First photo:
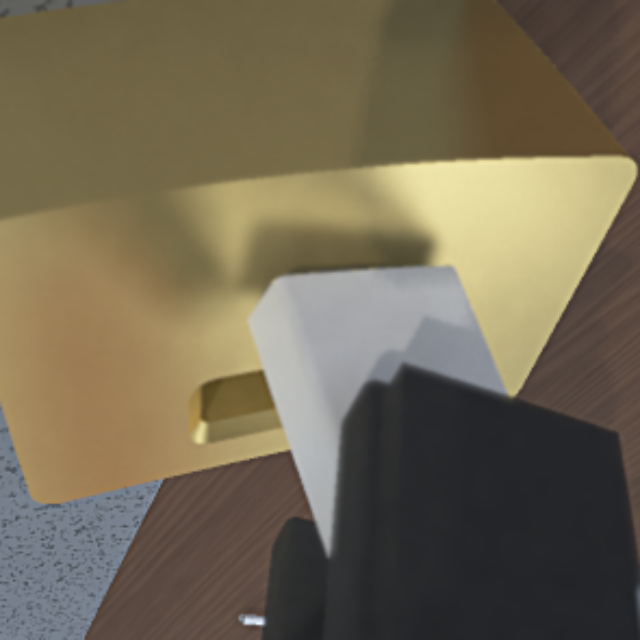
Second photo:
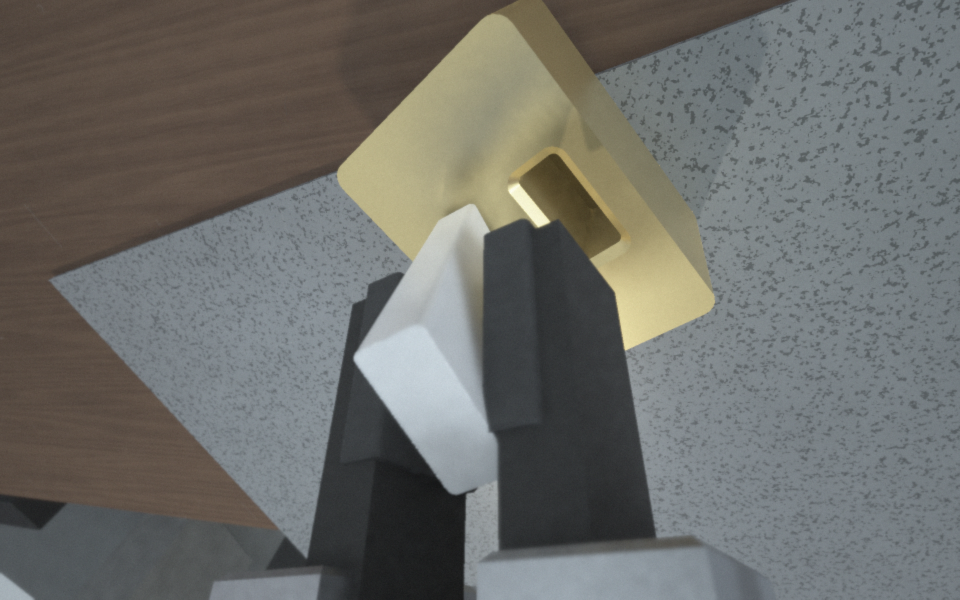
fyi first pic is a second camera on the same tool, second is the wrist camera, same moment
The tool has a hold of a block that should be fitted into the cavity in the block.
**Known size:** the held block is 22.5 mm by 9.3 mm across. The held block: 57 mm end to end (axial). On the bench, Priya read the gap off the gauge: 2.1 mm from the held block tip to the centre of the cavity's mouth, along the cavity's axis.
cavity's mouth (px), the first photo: (293, 396)
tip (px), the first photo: (353, 291)
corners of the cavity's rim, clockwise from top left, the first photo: (205, 390), (384, 356), (370, 401), (203, 436)
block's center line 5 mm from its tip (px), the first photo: (369, 331)
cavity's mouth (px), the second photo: (569, 213)
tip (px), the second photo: (480, 256)
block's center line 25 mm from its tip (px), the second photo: (467, 303)
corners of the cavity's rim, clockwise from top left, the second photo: (513, 183), (553, 153), (623, 243), (583, 267)
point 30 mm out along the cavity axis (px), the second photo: (550, 296)
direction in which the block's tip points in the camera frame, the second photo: [0.09, -0.40, 0.91]
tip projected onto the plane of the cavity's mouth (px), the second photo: (482, 252)
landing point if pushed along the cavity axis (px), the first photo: (347, 277)
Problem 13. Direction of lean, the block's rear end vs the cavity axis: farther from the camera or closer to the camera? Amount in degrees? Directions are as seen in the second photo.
13° closer
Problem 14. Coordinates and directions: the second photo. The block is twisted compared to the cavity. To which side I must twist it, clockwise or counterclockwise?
Counterclockwise
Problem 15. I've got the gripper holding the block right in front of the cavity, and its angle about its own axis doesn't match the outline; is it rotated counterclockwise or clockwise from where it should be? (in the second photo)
It's rotated 12° clockwise from where it should be.
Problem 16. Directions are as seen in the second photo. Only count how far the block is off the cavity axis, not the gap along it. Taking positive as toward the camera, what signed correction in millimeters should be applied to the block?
+15.7 mm
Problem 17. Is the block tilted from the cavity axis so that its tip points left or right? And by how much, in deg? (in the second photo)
5° left
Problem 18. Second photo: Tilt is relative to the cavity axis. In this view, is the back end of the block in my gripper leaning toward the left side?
No
